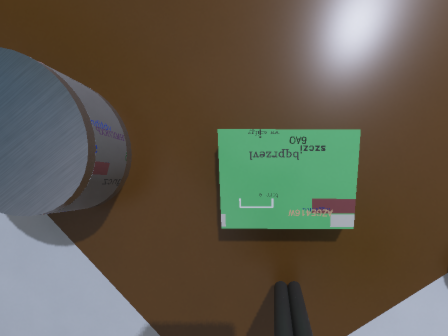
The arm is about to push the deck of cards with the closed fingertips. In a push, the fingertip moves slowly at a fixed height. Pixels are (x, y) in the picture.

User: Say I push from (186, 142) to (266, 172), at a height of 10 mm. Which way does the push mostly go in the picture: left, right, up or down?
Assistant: right

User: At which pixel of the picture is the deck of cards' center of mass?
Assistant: (287, 181)

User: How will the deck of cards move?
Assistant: It slides along with almost no turn.
